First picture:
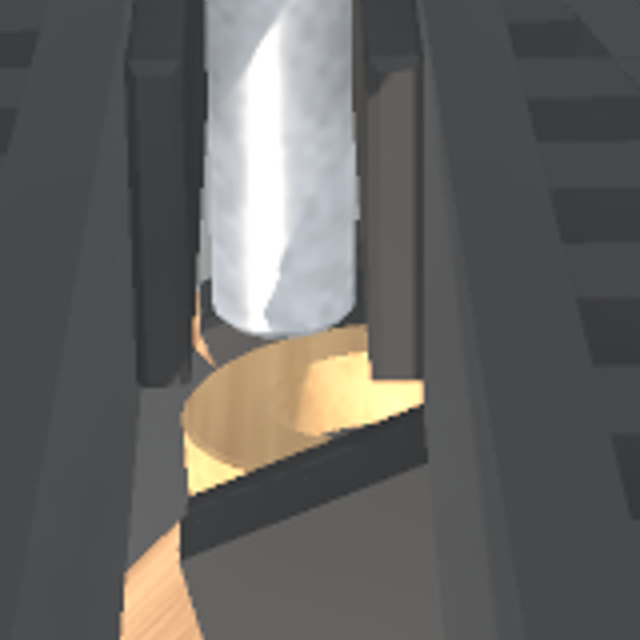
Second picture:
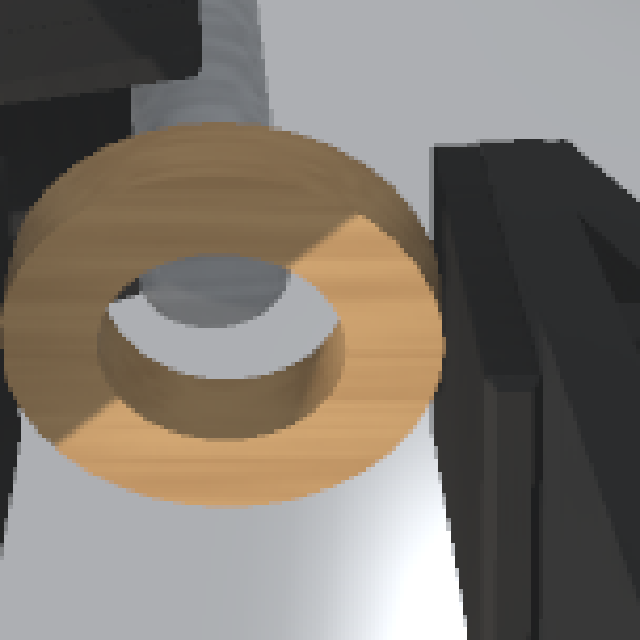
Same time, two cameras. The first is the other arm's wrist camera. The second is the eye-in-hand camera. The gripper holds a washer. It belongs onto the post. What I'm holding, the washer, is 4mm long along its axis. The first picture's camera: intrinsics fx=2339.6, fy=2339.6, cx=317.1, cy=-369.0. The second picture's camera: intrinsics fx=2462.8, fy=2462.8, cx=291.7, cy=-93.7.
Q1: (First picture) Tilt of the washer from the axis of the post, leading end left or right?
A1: Left
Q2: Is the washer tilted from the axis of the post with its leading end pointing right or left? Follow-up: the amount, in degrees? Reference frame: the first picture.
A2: Left, 4°
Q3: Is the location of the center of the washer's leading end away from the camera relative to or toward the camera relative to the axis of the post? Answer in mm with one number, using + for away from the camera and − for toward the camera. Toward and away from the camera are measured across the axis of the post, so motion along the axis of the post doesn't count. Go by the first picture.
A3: 0
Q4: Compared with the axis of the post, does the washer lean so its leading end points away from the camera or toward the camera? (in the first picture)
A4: Away
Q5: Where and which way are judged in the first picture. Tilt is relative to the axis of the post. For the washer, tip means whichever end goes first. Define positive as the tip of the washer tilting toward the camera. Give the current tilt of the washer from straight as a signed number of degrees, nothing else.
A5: -6
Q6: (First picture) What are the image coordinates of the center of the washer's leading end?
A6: (371, 392)
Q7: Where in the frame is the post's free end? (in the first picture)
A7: (284, 311)
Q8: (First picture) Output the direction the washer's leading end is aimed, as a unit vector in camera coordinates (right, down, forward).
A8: [-0.09, -0.99, -0.07]
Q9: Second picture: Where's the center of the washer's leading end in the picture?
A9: (224, 289)
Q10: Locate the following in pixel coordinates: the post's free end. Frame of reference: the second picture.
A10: (216, 284)
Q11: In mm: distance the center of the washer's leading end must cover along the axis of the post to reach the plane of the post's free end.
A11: 5 mm
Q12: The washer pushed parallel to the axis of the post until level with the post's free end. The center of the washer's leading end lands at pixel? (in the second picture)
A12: (218, 217)
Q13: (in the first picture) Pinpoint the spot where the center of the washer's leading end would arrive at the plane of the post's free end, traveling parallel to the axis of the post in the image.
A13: (370, 307)
